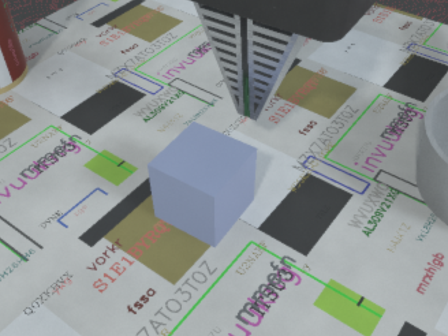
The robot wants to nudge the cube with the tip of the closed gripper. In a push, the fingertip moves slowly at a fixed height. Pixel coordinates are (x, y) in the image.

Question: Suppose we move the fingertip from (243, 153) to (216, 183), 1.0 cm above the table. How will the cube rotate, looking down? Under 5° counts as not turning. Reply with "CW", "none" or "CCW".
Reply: none
